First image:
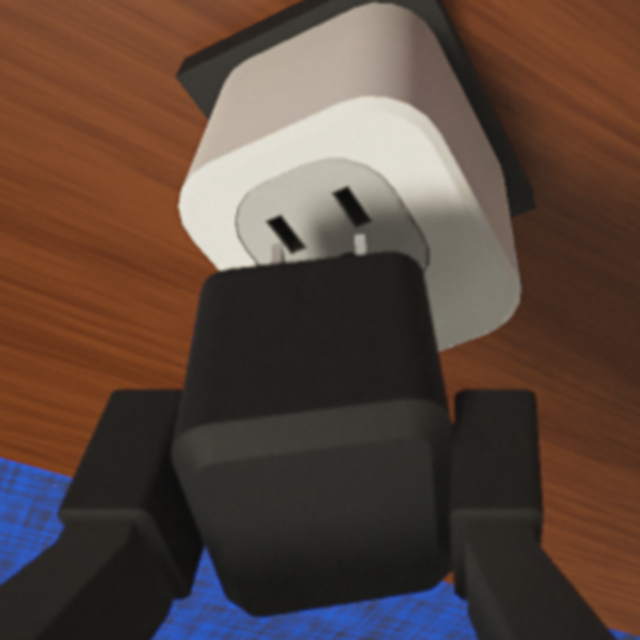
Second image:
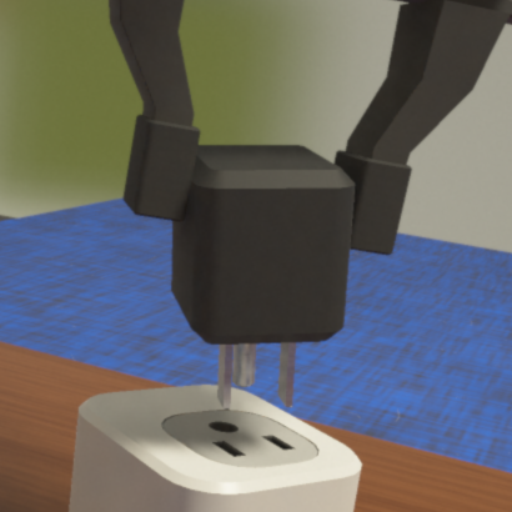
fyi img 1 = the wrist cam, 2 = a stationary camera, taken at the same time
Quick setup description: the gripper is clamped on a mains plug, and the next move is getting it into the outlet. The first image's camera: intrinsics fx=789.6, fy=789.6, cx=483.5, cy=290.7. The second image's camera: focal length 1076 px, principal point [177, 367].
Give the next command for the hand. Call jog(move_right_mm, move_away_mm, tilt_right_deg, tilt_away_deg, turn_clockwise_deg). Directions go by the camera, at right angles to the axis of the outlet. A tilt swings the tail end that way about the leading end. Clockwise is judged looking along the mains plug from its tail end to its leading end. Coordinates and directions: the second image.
jog(-0.7, -0.4, 5, 4, -24)
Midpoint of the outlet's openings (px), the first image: [334, 242]
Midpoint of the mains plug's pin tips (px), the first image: [325, 279]
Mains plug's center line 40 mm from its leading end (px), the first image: [329, 473]
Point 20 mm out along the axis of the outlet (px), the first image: [324, 322]
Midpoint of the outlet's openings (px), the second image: [239, 436]
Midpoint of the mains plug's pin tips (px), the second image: [249, 393]
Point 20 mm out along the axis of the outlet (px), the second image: [252, 345]
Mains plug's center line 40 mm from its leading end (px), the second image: [258, 203]
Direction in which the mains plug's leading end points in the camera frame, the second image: [-0.02, 0.94, 0.34]
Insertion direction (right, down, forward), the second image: [-0.12, 0.95, 0.29]
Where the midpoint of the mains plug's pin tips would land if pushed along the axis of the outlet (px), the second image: [243, 436]
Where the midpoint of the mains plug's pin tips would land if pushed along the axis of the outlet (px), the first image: [330, 244]
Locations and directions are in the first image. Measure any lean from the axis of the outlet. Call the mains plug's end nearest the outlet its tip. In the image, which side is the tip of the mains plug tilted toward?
Left
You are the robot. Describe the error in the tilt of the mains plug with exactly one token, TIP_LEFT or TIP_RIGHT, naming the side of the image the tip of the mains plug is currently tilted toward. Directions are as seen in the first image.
TIP_LEFT
